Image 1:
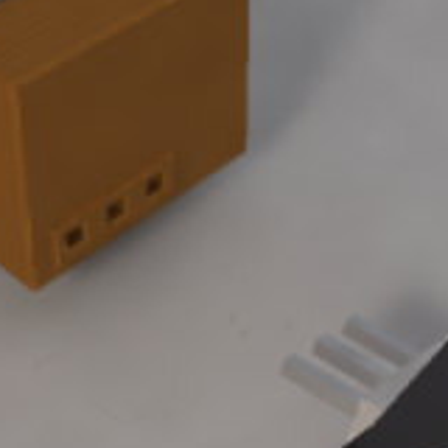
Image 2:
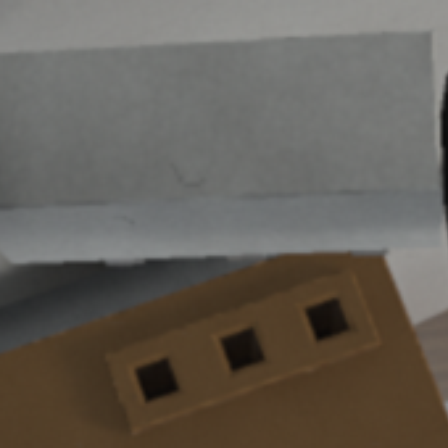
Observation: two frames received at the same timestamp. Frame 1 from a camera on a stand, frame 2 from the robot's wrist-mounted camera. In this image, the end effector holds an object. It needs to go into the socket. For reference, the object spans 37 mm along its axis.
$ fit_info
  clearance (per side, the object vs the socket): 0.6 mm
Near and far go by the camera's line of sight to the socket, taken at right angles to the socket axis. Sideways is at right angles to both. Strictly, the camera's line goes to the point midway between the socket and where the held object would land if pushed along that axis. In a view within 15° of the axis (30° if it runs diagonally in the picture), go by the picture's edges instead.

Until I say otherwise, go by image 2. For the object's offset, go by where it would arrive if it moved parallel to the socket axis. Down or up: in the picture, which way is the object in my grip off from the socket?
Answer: down

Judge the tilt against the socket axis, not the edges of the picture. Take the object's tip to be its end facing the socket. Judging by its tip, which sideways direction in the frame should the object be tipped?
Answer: Left

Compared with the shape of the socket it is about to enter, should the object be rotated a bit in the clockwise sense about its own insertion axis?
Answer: No

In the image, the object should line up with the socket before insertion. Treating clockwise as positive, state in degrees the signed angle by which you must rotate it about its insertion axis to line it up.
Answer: -20°

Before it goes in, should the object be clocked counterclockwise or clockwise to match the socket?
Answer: counterclockwise
